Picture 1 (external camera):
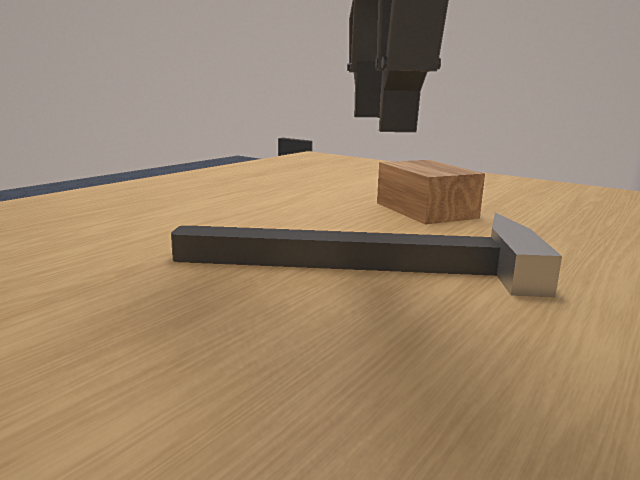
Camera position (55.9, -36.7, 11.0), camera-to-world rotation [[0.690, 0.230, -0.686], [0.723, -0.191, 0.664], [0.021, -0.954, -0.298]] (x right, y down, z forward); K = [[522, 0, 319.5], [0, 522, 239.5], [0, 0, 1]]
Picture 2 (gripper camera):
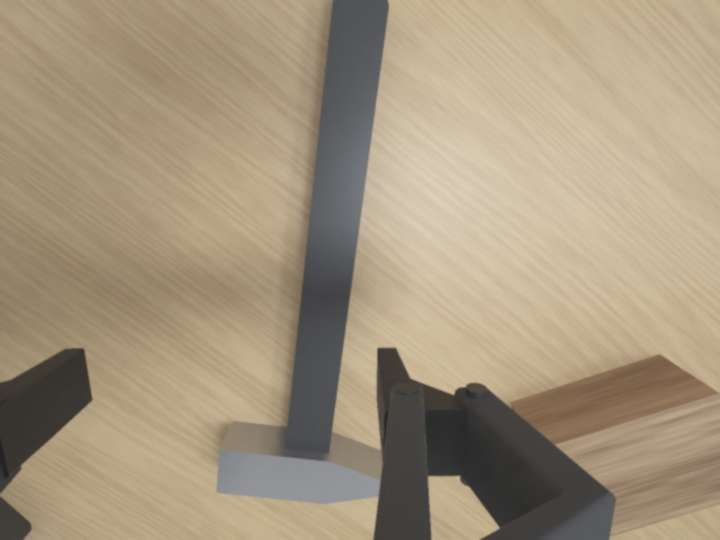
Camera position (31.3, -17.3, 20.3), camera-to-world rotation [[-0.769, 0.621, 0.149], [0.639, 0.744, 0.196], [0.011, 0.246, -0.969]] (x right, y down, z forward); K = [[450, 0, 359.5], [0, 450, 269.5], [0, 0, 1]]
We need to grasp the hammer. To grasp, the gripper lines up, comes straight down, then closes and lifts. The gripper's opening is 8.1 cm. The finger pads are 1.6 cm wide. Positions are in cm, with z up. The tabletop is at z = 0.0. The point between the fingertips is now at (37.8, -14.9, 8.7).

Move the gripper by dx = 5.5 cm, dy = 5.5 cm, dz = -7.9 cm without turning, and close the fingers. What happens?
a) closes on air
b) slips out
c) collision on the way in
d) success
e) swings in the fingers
c
